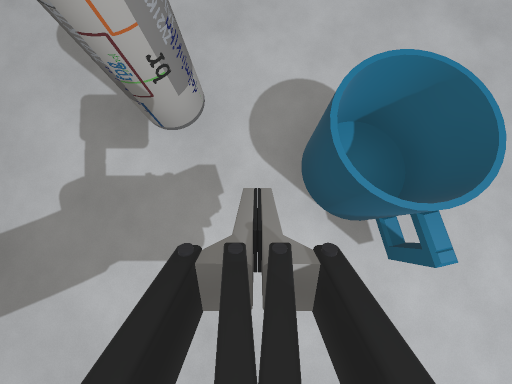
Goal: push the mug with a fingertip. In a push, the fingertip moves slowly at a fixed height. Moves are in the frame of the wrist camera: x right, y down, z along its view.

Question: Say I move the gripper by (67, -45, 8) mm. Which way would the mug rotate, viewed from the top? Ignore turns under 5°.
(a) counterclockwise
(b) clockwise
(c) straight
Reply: b

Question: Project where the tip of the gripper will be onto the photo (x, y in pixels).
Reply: (379, 122)

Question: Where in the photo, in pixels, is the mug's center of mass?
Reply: (374, 163)

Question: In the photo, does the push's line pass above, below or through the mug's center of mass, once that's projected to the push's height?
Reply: Above it
